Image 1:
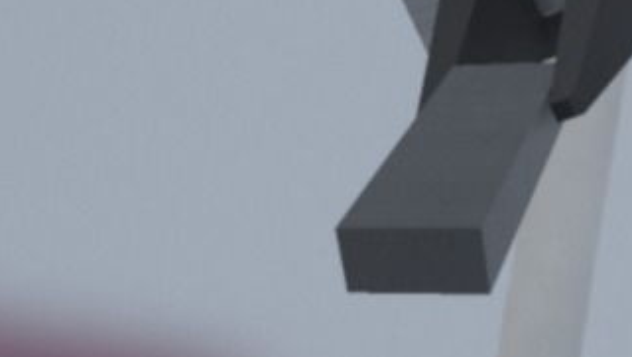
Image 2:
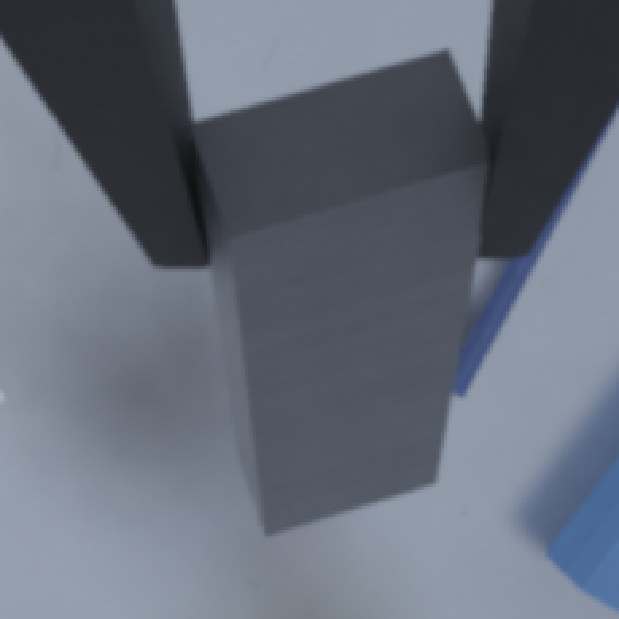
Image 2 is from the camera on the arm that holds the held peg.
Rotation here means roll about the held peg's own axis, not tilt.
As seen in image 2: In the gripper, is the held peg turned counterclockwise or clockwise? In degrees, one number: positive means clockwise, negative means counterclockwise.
-17
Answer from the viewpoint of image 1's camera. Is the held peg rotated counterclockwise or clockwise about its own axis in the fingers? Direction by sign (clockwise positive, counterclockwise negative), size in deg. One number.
17
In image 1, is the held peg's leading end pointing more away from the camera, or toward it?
Toward
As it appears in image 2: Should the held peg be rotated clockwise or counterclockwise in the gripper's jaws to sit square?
Clockwise
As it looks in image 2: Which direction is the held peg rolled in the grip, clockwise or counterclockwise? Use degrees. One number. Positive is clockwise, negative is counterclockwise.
-17
